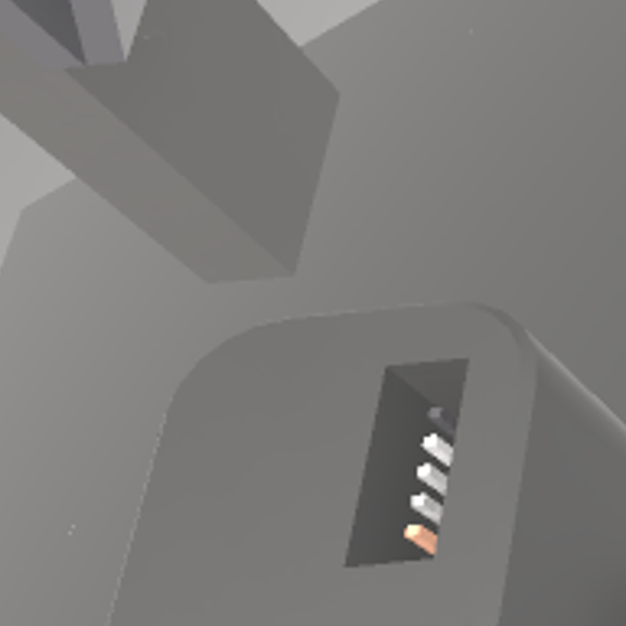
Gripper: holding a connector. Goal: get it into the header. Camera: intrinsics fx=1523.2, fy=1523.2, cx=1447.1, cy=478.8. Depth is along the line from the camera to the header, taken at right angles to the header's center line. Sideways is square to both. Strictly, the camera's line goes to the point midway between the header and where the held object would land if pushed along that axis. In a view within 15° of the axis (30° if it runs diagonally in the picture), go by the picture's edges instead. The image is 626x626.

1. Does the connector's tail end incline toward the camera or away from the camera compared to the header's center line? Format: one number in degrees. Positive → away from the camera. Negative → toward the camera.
-1
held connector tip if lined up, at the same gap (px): [287, 371]
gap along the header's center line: 10.6 mm
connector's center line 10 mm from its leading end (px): [152, 65]
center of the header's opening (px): [408, 459]
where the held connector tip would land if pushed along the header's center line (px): [395, 289]

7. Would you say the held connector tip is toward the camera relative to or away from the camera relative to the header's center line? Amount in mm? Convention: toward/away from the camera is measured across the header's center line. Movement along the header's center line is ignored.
away, 10.5 mm

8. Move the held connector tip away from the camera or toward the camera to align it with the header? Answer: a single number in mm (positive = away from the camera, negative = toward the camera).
-10.5
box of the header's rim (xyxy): [343, 357, 469, 568]
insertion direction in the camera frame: [0.00, 0.43, 0.90]
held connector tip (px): [279, 188]

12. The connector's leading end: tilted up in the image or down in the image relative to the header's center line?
down

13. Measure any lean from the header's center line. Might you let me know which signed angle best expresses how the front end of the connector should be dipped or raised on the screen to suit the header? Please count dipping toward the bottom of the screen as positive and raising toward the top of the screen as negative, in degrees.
-2°
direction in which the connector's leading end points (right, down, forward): [-0.03, 0.46, 0.89]
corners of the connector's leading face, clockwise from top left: [262, 103], [343, 96], [298, 279], [211, 286]

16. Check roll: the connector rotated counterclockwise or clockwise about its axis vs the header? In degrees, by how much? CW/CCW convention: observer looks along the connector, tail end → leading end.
counterclockwise, 1 deg
